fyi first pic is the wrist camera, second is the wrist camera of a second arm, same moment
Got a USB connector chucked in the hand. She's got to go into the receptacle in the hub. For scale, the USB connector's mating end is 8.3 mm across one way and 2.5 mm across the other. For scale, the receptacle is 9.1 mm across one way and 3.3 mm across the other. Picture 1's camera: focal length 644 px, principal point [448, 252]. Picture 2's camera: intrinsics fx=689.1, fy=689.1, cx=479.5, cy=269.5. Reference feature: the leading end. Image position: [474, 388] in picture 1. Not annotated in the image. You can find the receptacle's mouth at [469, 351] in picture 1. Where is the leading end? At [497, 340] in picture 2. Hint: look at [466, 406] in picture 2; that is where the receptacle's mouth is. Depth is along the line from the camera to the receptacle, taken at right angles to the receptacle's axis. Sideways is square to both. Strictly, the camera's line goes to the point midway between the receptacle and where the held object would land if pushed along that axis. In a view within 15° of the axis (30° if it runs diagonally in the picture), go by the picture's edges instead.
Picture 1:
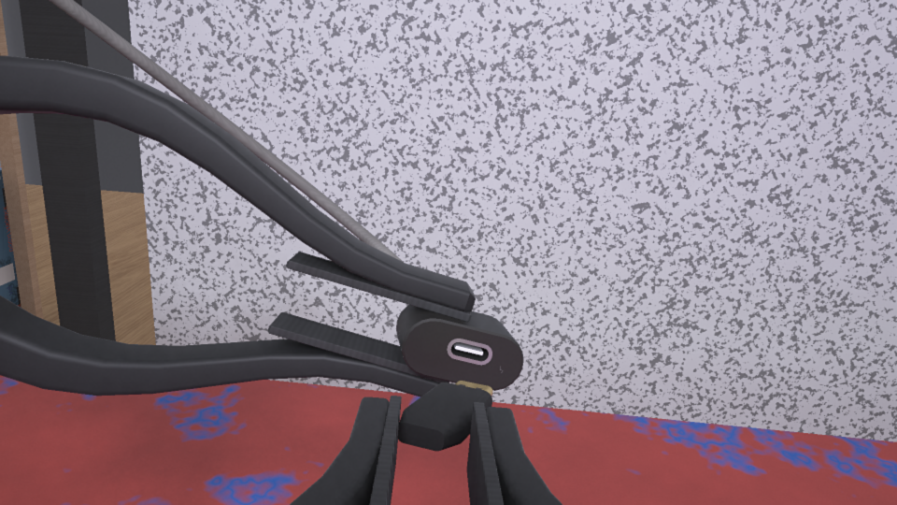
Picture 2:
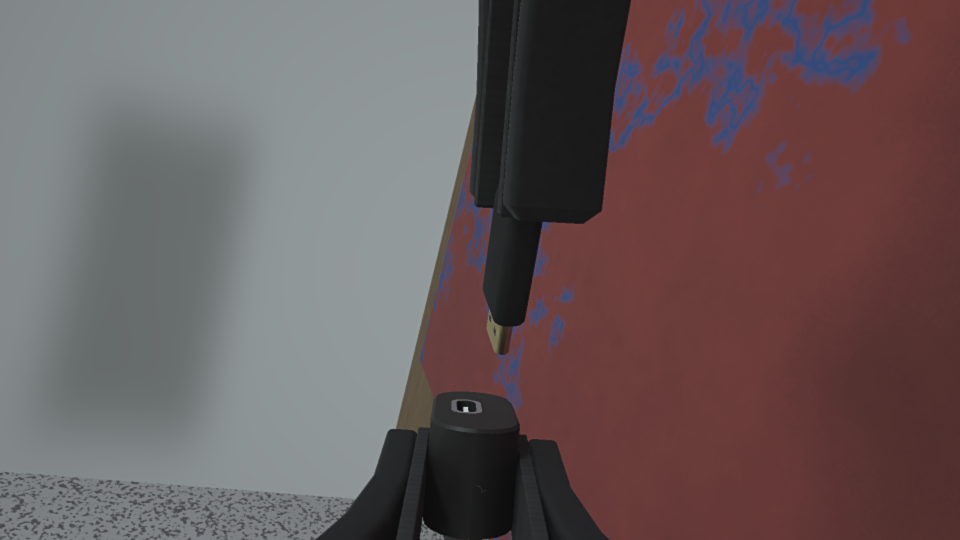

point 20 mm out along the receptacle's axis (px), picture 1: [489, 386]
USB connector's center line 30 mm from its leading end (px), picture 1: [421, 435]
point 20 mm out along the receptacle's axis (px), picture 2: [475, 287]
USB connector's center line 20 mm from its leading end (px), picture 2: [513, 235]
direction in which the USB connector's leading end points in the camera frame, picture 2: [-0.11, 0.85, 0.51]
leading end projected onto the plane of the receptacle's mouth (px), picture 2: [491, 408]
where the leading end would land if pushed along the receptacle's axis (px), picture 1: [464, 369]

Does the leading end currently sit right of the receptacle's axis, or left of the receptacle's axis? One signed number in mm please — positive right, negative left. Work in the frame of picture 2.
4.3

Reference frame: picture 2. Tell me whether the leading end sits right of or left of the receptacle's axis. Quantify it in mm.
right, 4.3 mm

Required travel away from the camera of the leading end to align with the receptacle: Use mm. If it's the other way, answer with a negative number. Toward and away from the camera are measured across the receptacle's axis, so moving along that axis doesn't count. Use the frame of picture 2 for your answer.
-0.3

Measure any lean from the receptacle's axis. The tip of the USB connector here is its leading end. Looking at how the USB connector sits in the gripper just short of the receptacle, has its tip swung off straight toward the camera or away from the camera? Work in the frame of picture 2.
Its tip has swung 30° away from the camera.

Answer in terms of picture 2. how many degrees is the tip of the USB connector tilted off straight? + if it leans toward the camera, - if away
-30°

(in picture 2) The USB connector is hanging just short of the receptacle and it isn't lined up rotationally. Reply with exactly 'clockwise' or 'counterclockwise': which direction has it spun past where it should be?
counterclockwise

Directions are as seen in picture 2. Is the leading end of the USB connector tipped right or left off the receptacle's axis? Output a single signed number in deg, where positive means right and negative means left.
-3

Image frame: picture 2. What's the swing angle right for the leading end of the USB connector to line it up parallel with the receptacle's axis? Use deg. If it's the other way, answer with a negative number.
3
